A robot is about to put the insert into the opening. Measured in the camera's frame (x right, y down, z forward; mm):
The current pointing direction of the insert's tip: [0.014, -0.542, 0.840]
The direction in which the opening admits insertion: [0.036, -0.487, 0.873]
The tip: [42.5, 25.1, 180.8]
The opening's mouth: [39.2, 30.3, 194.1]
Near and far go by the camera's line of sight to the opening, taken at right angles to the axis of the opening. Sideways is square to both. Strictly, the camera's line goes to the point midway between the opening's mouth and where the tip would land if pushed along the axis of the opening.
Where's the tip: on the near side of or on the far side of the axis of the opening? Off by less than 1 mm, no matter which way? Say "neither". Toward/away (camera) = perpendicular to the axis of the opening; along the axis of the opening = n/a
Near side
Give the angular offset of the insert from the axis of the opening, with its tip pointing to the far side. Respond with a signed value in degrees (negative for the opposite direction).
-4
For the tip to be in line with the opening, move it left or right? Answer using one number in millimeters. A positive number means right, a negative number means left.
-6.7
